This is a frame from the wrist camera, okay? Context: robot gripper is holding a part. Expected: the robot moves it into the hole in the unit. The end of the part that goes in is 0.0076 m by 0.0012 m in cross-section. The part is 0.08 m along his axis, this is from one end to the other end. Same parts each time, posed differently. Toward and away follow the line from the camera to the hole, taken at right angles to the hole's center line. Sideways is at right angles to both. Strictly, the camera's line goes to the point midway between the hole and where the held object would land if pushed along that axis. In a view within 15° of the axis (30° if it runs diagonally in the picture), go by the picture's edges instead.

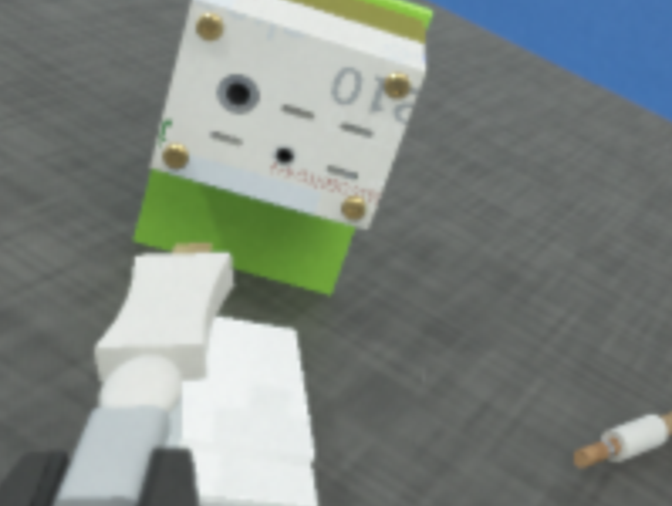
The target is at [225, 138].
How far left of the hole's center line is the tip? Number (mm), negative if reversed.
0
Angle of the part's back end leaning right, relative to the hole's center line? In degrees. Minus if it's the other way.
-1
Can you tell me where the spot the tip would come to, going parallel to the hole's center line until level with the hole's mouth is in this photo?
[229, 125]
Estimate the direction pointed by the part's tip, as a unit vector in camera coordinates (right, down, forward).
[-0.01, -0.47, 0.88]

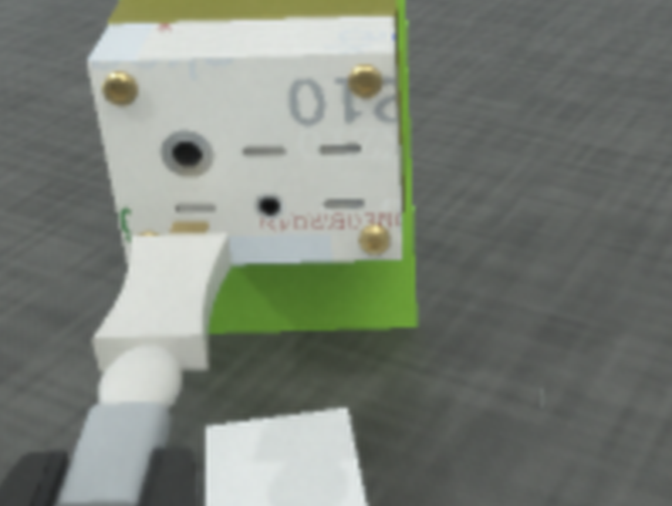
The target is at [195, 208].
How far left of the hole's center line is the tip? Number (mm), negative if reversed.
0
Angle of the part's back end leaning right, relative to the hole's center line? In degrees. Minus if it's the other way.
0
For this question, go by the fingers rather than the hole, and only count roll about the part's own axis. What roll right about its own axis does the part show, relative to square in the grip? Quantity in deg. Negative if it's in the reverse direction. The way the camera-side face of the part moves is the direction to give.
0
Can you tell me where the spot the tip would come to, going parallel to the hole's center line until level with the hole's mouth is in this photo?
[195, 208]
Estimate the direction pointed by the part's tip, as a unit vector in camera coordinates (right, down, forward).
[-0.01, -0.53, 0.85]

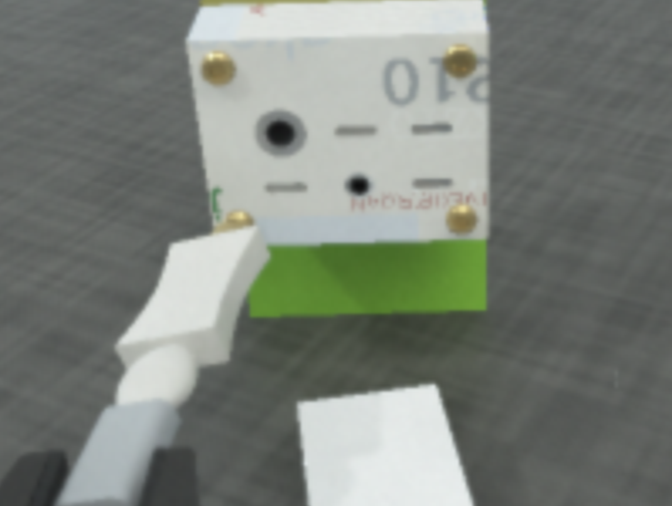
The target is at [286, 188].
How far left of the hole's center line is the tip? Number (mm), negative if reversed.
9
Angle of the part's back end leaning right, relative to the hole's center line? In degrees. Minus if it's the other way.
-6
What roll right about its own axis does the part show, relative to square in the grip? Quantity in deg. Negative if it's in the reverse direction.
-15
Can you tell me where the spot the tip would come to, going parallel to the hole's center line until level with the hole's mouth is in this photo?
[240, 196]
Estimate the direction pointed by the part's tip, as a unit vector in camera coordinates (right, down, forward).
[0.10, -0.53, 0.84]

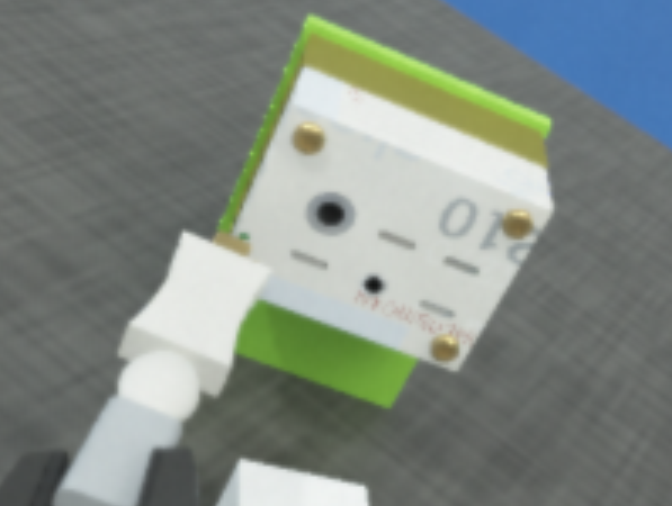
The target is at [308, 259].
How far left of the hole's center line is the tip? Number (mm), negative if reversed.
16
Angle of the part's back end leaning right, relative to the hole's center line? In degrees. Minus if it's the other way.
-5
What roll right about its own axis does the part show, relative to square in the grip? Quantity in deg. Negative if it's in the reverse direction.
26
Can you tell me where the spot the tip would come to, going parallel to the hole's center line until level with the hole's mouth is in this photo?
[243, 213]
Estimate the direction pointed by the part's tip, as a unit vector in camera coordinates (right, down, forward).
[0.10, -0.49, 0.87]

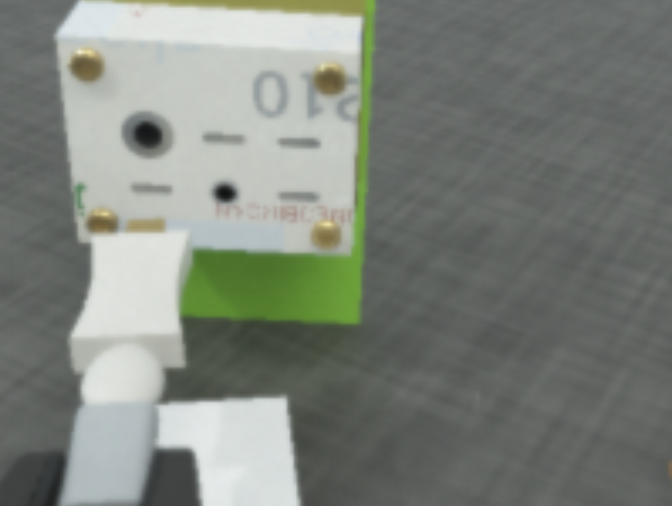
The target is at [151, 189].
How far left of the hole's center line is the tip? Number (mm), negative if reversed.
-1
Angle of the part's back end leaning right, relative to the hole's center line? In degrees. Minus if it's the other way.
6
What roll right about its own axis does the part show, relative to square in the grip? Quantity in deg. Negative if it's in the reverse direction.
4
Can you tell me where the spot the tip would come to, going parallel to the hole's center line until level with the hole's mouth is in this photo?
[156, 194]
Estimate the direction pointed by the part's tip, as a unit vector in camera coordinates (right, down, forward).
[-0.13, -0.54, 0.83]
